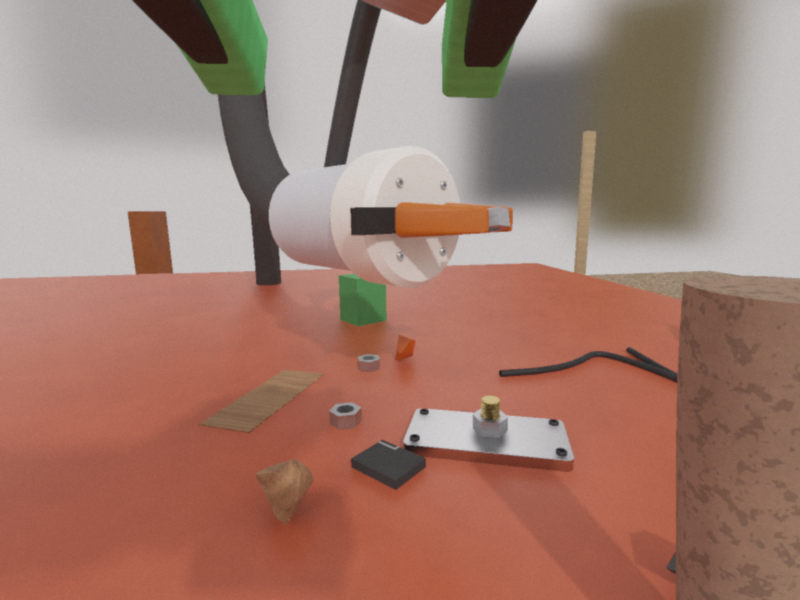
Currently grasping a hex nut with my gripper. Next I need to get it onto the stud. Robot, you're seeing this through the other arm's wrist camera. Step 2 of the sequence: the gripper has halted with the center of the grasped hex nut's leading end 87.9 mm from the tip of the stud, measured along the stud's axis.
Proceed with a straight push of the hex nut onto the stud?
No. Swing the hex nut's top 7.4 deg right and 11.6 deg to the near side, pivoting on its lower end. Shift the hex nut 3 mm right and 5 mm to the far side. Then slide it straight on.
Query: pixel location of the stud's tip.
(490, 399)
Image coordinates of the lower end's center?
(490, 229)
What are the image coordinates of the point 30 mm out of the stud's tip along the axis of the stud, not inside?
(492, 344)
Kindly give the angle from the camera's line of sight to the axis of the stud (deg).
65.9 deg
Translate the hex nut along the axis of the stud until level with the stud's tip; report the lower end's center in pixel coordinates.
(485, 403)
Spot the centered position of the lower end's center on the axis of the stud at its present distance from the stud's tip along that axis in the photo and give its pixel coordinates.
(496, 229)
